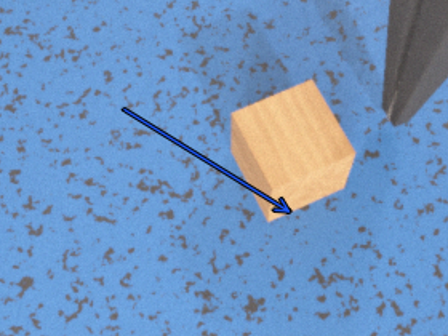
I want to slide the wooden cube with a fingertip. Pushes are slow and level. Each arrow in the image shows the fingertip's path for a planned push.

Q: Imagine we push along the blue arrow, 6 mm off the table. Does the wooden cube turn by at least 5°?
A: Yes.

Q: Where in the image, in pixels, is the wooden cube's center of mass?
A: [289, 152]

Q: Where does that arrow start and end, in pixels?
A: From [123, 109] to [288, 211]
